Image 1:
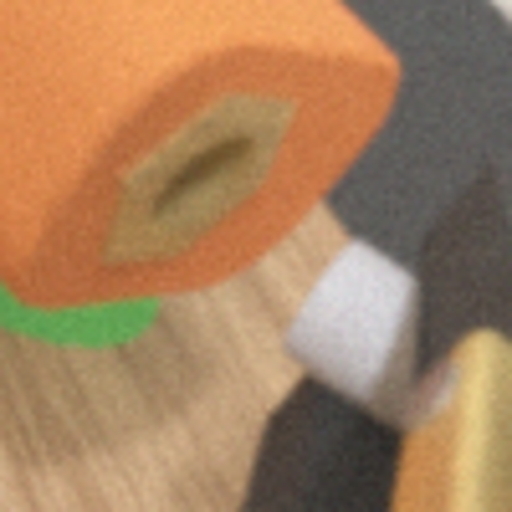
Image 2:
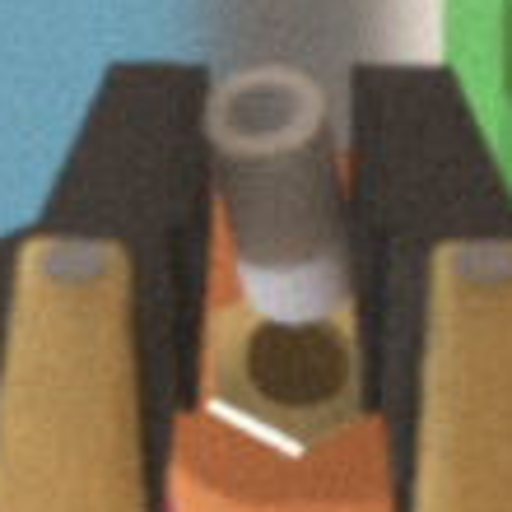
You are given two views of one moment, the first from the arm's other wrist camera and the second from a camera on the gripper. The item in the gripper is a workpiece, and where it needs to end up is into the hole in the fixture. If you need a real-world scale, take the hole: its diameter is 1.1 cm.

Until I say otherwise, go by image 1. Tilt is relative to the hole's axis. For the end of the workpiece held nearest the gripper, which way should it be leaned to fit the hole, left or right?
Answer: left
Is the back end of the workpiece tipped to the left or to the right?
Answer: right
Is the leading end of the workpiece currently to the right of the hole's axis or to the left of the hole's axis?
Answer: Right
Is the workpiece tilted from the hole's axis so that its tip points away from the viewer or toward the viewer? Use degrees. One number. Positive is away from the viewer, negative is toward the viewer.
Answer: -8
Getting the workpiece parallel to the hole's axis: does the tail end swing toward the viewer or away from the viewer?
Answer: Toward
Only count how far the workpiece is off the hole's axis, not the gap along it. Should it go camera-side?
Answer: Yes.
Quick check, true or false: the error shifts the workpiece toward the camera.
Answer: False
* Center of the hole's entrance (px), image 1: (202, 185)
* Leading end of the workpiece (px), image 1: (320, 298)
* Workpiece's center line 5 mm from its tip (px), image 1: (372, 333)
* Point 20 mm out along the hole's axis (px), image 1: (364, 364)
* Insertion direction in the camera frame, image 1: [-0.67, -0.68, 0.30]
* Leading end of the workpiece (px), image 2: (301, 276)
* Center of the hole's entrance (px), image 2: (298, 357)
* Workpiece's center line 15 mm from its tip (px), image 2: (275, 166)
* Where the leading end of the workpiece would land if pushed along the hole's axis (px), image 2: (299, 335)
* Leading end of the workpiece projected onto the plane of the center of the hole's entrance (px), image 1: (218, 185)
